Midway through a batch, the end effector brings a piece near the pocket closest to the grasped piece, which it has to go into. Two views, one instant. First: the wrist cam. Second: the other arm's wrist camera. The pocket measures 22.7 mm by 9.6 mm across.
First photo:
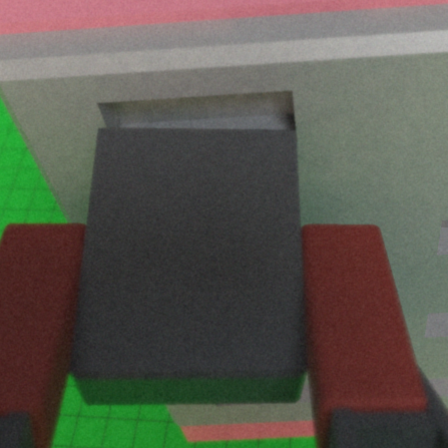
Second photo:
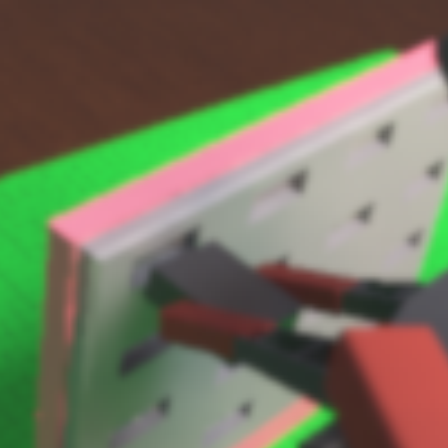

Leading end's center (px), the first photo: x=199, y=148
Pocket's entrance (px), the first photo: x=200, y=123
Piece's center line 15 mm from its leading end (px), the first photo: x=195, y=263
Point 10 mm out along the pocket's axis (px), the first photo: x=196, y=191
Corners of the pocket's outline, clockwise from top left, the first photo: x=96, y=102, x=292, y=90, x=297, y=142, x=117, y=154
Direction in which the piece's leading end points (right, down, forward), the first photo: [-0.03, -0.84, 0.54]
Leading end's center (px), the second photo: x=177, y=265
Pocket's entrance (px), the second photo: x=165, y=257
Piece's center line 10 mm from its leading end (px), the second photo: x=208, y=290
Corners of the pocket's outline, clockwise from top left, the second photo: x=132, y=259, x=201, y=223, x=196, y=255, x=128, y=292
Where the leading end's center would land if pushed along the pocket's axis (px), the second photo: x=165, y=257
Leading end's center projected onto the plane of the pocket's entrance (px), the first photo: x=200, y=123
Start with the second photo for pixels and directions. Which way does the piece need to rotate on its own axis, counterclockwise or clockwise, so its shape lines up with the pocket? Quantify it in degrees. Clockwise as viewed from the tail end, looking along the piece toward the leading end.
8° counterclockwise
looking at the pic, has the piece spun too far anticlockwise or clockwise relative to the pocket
clockwise
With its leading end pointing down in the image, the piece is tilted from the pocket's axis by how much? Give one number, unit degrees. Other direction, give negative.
-2
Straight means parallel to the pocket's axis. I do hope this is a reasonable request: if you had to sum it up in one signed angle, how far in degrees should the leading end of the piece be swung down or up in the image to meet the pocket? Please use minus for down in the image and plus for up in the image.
-2°
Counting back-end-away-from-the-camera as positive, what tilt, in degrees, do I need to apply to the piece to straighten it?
-3 degrees
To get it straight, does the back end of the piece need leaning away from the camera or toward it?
Toward the camera
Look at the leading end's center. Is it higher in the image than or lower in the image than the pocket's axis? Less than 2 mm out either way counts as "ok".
ok
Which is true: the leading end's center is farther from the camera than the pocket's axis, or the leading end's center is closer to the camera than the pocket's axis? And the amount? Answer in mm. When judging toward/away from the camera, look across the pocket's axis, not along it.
0 mm
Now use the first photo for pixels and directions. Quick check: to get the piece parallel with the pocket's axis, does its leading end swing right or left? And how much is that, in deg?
1° right
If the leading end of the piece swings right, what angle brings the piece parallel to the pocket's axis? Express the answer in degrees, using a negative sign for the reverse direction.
1
